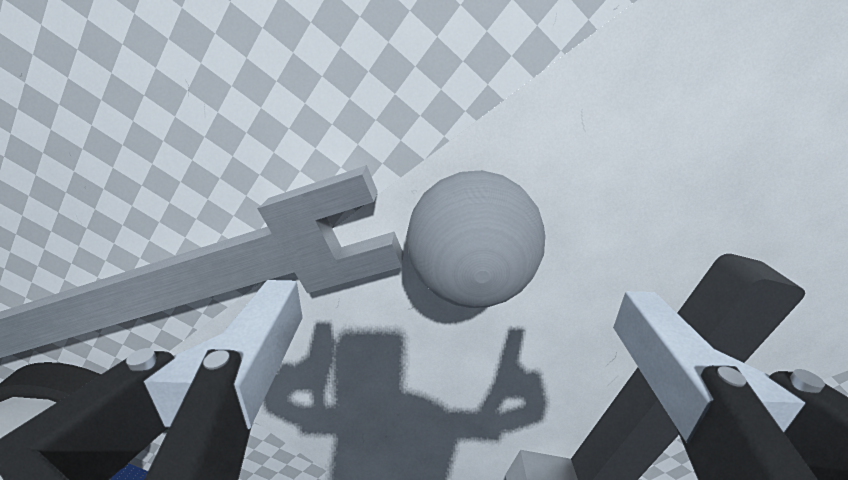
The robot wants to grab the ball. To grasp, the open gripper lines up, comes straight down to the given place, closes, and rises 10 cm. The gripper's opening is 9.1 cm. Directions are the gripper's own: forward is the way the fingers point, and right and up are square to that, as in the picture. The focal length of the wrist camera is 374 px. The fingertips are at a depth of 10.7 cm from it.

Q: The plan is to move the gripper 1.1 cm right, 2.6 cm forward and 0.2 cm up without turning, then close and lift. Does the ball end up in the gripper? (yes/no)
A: no

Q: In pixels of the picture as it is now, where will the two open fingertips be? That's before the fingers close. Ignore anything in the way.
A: [354, 251] and [618, 259]

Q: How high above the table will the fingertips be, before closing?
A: 5.2 cm

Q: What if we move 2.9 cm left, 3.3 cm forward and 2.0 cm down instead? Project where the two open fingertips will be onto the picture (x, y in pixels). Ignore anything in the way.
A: [258, 288] and [491, 296]
